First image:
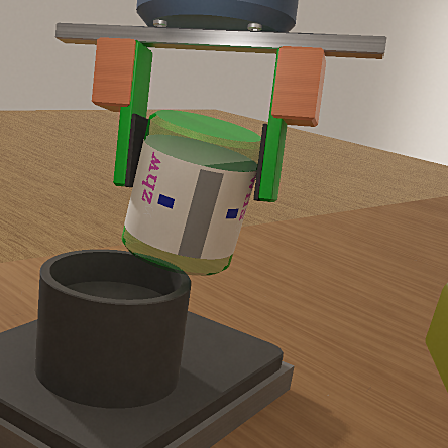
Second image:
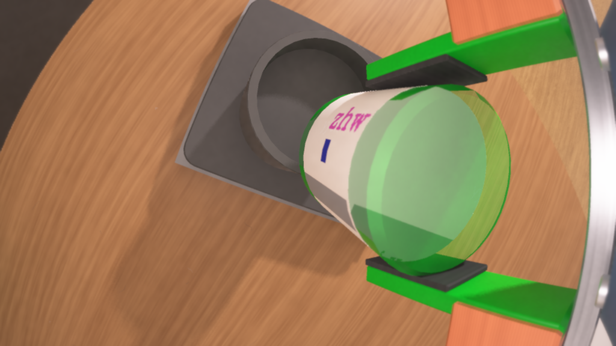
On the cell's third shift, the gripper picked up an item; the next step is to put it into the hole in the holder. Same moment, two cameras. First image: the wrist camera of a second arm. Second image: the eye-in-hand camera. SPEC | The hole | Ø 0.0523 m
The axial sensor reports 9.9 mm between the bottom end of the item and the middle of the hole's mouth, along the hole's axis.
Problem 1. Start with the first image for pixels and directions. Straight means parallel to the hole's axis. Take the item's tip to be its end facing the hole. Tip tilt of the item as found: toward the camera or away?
As found, the tip is tilted 2° away from the camera.
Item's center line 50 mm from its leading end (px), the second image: (454, 186)
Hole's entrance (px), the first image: (116, 273)
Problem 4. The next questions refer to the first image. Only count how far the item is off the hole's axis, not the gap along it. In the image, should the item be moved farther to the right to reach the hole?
No
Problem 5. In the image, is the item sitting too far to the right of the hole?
Yes
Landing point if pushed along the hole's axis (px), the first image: (171, 276)
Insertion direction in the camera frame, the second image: [-0.29, -0.06, 0.95]
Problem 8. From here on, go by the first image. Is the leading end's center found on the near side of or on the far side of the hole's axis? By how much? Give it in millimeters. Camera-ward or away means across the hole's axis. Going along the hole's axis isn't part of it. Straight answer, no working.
Far side, 3.2 mm
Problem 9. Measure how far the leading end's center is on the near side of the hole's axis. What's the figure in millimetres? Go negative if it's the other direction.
-3.2
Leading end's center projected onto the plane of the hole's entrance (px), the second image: (344, 154)
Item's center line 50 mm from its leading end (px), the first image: (207, 129)
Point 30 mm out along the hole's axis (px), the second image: (359, 84)
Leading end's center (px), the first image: (174, 253)
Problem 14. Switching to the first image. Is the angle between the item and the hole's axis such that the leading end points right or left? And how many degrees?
Left, 7 degrees
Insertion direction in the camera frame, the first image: [-0.10, 0.93, 0.36]
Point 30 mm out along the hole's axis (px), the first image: (122, 200)
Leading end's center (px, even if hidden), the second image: (356, 154)
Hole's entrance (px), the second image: (324, 100)
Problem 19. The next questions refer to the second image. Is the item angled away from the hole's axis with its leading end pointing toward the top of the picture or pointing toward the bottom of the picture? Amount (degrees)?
Up, 7 degrees
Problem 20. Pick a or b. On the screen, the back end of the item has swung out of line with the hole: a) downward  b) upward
a
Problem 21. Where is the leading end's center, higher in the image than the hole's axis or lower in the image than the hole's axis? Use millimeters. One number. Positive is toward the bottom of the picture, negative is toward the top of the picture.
22.1
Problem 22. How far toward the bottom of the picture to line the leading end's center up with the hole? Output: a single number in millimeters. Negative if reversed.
-22.1
